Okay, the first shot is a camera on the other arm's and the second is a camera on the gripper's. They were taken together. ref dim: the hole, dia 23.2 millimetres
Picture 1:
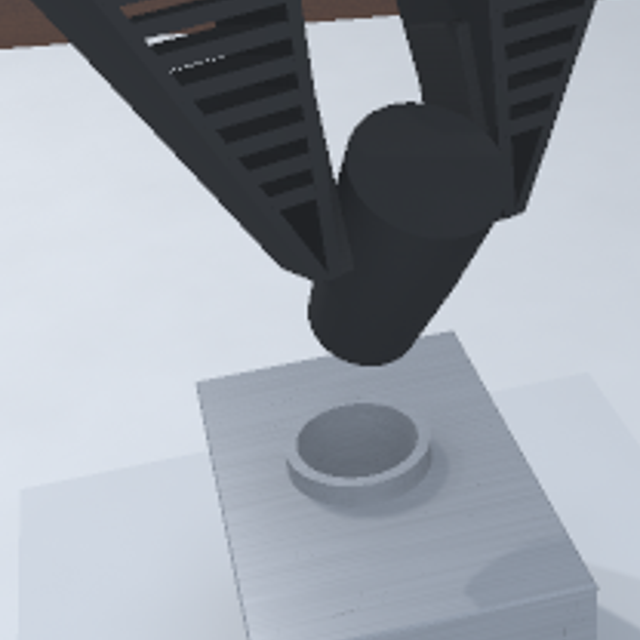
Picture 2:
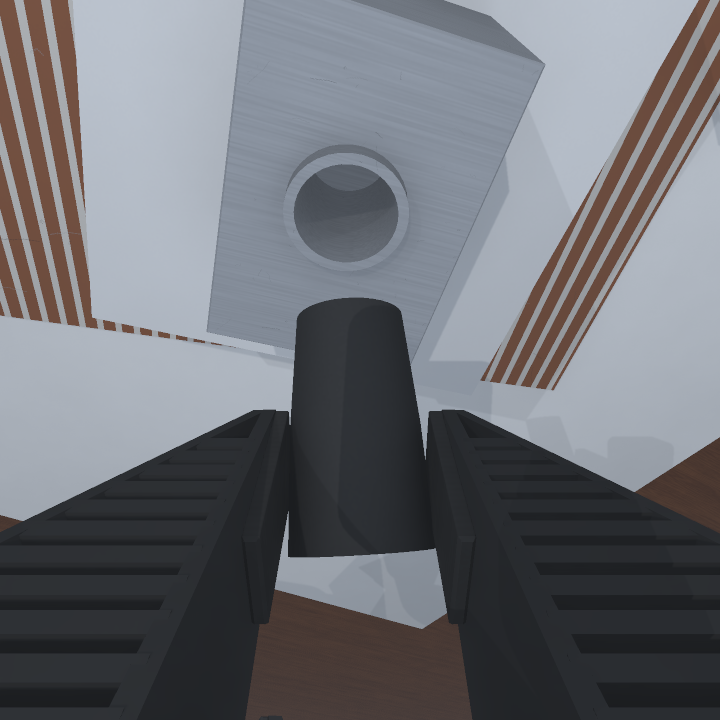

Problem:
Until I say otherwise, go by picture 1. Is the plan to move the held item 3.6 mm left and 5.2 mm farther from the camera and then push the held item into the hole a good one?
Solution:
Not yet. Swing the held item's tail end 16° left and 28° farther from the camera, pivoting on its leading end. Then make that move, and slide it straight in.
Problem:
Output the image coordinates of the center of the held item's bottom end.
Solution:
(363, 316)
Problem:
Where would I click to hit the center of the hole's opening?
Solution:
(357, 439)
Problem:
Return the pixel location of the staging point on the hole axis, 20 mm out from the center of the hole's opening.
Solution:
(346, 351)
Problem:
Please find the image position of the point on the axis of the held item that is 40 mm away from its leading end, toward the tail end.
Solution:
(426, 173)
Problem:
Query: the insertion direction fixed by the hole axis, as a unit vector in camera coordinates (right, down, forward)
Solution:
[0.11, 0.82, 0.57]
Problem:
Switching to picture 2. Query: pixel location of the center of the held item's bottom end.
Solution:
(349, 319)
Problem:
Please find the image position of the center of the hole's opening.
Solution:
(346, 216)
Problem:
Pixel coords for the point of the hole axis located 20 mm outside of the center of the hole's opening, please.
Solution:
(344, 262)
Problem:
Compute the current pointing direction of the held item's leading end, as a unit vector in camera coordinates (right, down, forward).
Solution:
[-0.06, -0.95, 0.29]
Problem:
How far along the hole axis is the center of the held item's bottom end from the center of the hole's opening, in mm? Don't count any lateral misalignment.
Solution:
30.1 mm
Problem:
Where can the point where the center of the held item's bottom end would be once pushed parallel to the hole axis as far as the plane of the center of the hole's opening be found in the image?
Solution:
(351, 241)
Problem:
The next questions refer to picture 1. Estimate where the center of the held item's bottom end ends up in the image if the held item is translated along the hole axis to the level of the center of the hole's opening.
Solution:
(377, 454)
